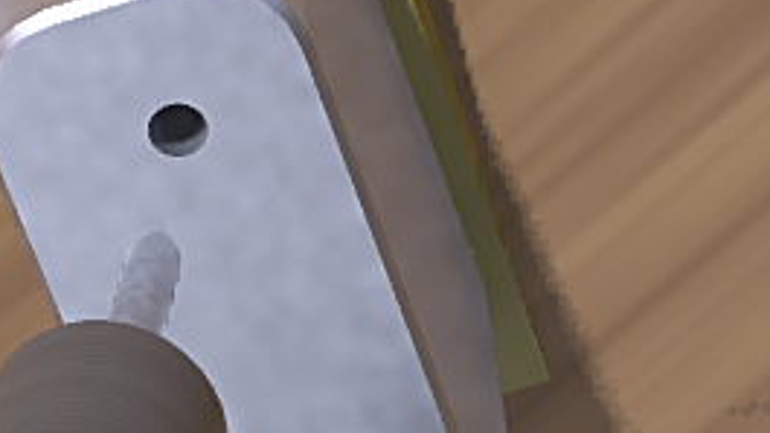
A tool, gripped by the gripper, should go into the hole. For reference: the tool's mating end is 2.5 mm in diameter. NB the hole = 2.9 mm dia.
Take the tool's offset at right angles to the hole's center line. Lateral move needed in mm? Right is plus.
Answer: 0.6 mm
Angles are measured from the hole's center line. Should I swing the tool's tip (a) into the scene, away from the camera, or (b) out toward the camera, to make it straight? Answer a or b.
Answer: b
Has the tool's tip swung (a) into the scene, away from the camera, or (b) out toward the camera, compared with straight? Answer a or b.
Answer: a
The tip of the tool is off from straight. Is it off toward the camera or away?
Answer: away
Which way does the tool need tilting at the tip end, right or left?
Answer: Left
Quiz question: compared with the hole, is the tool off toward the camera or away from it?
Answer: Toward it
